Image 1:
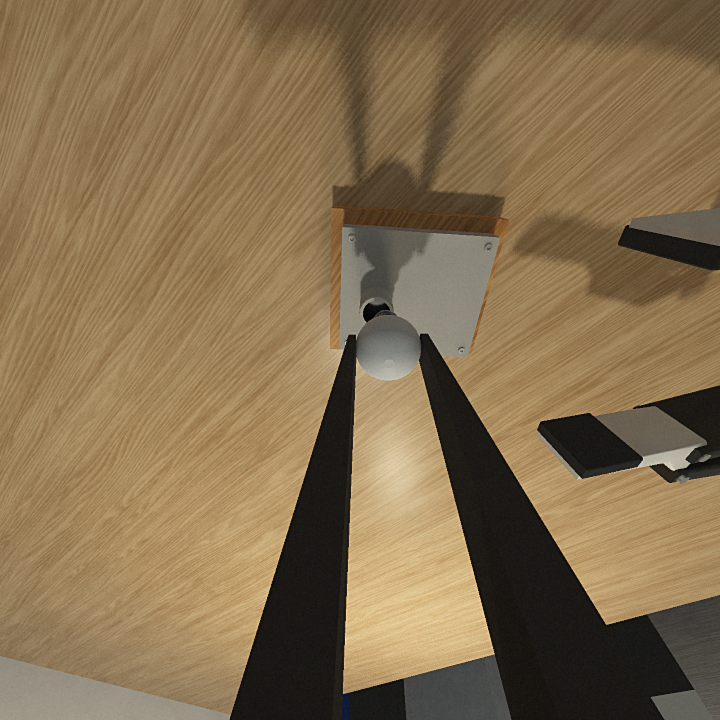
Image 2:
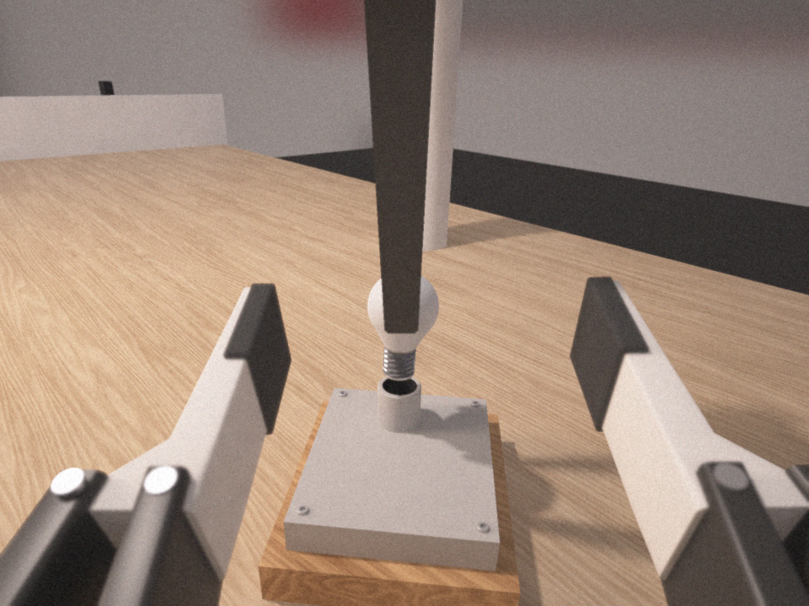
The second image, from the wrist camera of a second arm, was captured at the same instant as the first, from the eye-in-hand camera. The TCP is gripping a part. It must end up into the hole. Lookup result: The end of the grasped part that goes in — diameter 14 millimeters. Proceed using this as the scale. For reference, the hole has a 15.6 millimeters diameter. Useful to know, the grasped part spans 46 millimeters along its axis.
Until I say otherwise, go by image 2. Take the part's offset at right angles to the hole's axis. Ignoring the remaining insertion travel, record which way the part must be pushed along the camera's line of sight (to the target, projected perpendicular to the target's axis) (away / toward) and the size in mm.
Away, 4.7 mm
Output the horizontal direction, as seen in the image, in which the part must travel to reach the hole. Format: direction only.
right
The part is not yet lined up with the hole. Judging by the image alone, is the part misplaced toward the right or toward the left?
Toward the left
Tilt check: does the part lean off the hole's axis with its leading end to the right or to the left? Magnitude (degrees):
2 degrees left
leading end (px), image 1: [385, 321]
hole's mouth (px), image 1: [376, 313]
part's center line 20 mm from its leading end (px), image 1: [387, 337]
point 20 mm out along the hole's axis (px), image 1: [377, 329]
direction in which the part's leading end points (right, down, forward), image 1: [0.05, -0.48, 0.88]
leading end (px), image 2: [398, 372]
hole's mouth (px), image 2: [399, 385]
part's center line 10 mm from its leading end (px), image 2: [399, 352]
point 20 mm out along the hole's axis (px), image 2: [400, 346]
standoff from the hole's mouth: 0.94 cm
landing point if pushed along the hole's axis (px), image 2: [397, 391]
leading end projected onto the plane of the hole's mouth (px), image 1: [385, 314]
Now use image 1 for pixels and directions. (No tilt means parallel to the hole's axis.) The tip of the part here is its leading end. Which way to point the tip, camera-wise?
Toward the camera.
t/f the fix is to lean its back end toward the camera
false
